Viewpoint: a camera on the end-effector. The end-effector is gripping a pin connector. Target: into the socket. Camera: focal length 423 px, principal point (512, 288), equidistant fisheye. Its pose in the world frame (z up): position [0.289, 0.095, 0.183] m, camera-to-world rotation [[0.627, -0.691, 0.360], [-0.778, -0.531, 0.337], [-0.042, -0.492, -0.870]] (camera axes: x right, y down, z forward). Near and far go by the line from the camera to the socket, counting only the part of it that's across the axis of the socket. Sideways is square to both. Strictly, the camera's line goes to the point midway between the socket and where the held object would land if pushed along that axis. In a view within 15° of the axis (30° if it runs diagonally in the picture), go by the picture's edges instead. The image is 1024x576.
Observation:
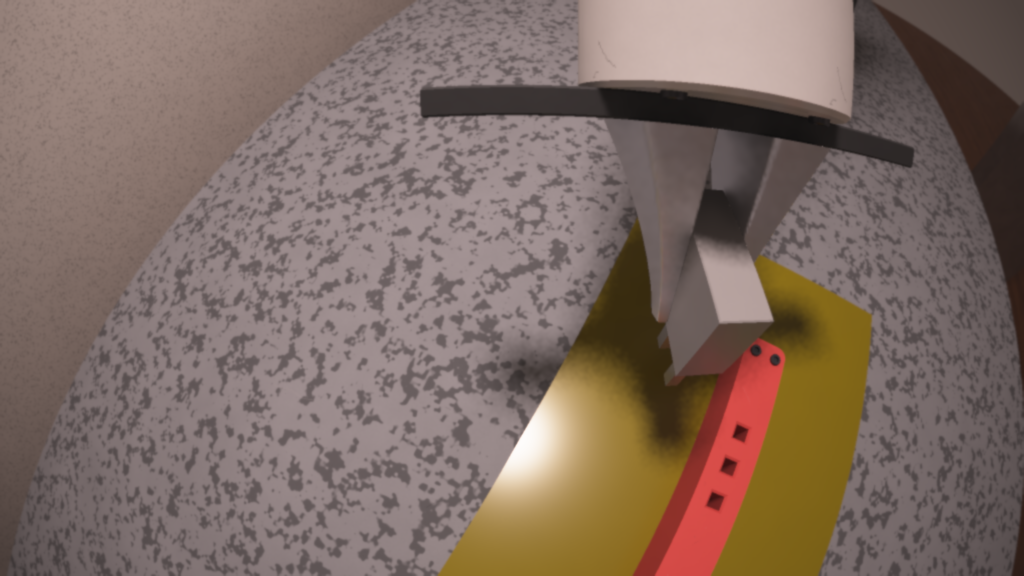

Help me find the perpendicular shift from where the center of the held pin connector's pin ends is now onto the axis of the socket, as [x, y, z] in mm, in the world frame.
[-15.8, -41.7, 0.0]
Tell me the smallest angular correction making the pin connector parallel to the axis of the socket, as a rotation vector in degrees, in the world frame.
[1, -5, 0]
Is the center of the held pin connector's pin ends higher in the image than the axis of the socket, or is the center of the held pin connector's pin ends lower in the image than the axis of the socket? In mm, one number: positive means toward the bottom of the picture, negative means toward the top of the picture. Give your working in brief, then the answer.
Tip at (663, 342), socket at (729, 466)
Gap along the axis ≈ 13.7 mm
Pushed straight in, it lands at (652, 358)
Its miss has a component of 134.1 px toward the top of the picture
Scale that way ≈ 3.02 px/mm
Offset = 134.1 / 3.02 = 44.4 mm
Answer: -44.4
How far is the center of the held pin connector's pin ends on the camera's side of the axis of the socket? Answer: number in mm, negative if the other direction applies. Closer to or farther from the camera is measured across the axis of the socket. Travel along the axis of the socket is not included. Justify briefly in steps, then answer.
Tip at (663, 342), socket at (729, 466)
Gap along the axis ≈ 13.7 mm
Pushed straight in, it lands at (652, 358)
Its miss has a component of 8.6 px nearer to the camera
Scale that way ≈ 2.84 px/mm
Offset = 8.6 / 2.84 = 3.0 mm
Answer: 3.0
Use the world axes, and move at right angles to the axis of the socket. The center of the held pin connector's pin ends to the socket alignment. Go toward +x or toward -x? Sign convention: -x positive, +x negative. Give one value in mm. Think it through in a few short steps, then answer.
Move toward the bottom of the picture ≈ 44.5 mm, along [-0.42, -0.91, 0.00]
Move further from the camera ≈ 3.0 mm, along [0.91, -0.42, 0.00]
x: 44.5 × -0.42 + 3.0 × 0.91 = -16.0 mm
Answer: 16.0
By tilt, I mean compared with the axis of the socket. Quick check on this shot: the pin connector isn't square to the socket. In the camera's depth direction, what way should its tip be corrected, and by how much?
Away from the camera, 4°
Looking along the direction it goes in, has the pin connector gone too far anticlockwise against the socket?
Yes
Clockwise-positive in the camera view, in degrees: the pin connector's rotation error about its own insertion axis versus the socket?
-30°
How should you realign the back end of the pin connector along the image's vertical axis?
Tilt it down
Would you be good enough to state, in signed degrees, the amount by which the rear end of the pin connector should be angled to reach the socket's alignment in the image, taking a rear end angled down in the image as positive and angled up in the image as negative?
+3°
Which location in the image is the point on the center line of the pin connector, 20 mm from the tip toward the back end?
(686, 308)
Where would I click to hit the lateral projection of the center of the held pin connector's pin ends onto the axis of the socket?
(749, 460)
